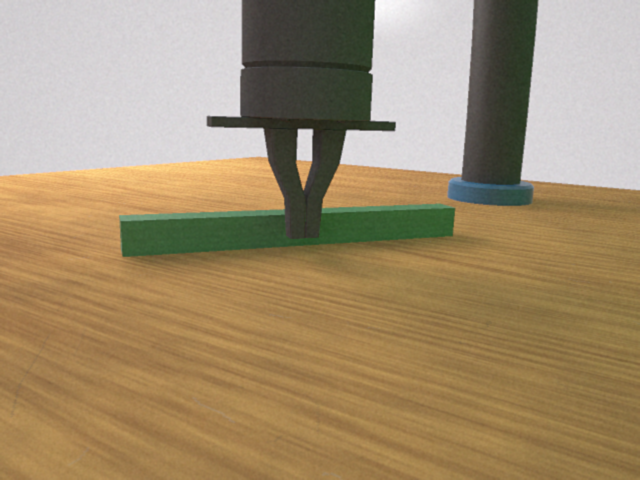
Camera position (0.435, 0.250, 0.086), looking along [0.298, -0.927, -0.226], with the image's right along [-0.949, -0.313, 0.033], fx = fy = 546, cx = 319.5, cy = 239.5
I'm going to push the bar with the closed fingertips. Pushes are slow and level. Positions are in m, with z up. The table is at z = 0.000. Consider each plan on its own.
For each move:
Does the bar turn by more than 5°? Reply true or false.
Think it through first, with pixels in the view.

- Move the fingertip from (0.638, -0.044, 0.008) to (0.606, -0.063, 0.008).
Center of mass: (303, 226)
Path: (160, 232) to (218, 231)
The line of the push goes through the center of mass.
That leaves almost no lever to turn it.
Answer: false

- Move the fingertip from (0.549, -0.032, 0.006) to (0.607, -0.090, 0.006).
Center of mass: (303, 226)
Path: (281, 254) to (236, 226)
Looking along the push, its line passes 0.036 m left of the center of mass.
Pushing on the left turns it clockwise.
Answer: true

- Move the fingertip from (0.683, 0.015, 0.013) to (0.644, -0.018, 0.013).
Center of mass: (303, 226)
Path: (29, 235) to (125, 231)
The line of the push goes through the center of mass.
That leaves almost no lever to turn it.
Answer: false
